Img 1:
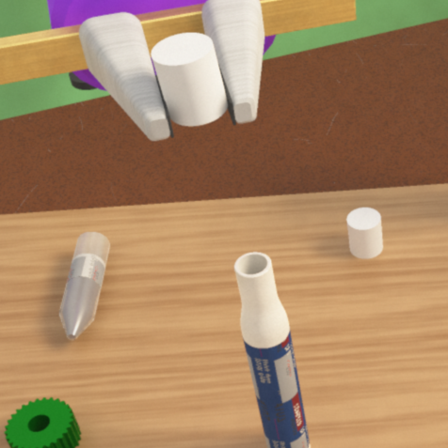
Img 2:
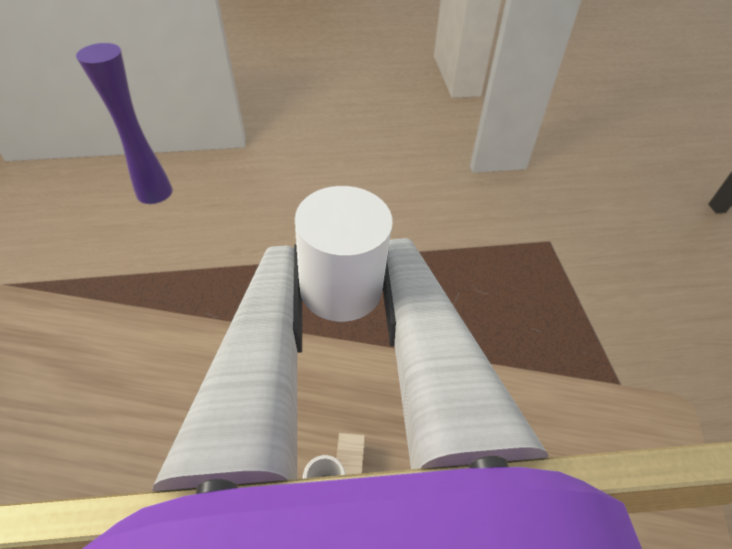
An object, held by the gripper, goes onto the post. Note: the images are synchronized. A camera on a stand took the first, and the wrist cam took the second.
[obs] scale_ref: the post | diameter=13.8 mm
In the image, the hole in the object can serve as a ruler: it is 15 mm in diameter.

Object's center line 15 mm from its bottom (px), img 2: (343, 242)
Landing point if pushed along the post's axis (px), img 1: (238, 293)
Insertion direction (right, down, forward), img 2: [-0.02, 0.65, 0.76]
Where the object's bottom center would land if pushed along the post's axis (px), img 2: (346, 433)
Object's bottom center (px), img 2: (341, 287)
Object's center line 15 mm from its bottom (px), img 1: (187, 67)
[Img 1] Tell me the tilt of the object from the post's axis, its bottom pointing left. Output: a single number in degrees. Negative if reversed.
-3
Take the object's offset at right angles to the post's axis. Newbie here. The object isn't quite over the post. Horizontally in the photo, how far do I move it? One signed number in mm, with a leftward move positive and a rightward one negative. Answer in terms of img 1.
-7.1 mm
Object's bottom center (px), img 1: (198, 109)
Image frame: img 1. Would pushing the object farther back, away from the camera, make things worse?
No
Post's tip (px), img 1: (252, 264)
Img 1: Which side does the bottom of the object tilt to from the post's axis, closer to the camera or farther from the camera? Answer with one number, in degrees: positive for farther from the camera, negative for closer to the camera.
-1
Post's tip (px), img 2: (324, 475)
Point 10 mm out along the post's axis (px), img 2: (322, 465)
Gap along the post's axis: 80.8 mm
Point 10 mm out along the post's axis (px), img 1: (248, 244)
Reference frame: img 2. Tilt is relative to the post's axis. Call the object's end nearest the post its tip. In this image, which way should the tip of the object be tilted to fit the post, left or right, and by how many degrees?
Right, 2 degrees
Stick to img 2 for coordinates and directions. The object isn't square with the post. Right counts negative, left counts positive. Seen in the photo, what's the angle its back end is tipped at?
-2°
